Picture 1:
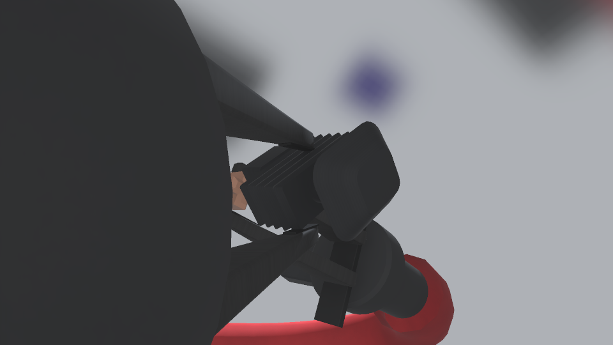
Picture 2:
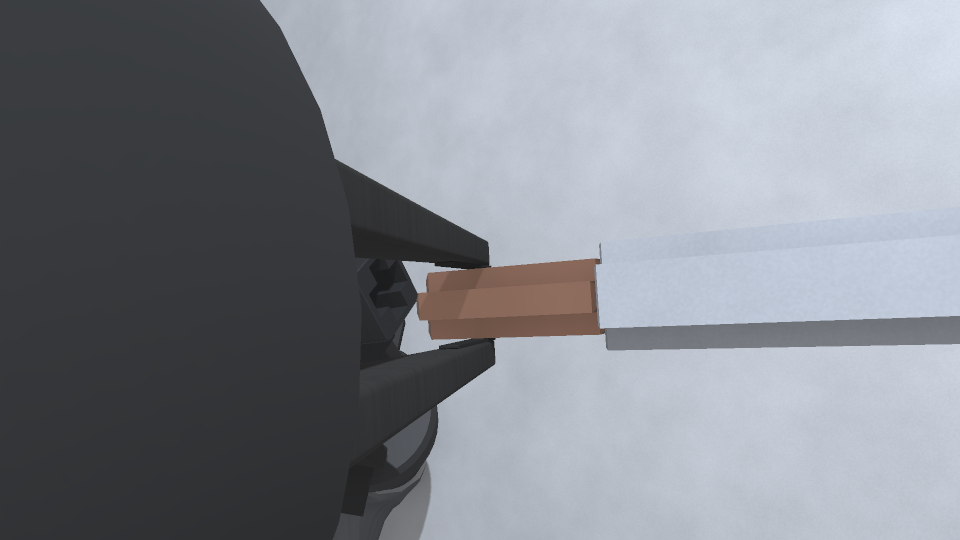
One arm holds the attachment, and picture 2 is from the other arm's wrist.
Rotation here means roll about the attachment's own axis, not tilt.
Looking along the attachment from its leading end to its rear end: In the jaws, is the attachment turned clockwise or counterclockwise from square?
clockwise

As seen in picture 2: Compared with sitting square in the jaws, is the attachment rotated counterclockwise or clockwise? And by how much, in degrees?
clockwise, 29 degrees

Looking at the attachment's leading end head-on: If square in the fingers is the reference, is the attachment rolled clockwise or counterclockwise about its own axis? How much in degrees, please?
clockwise, 29 degrees
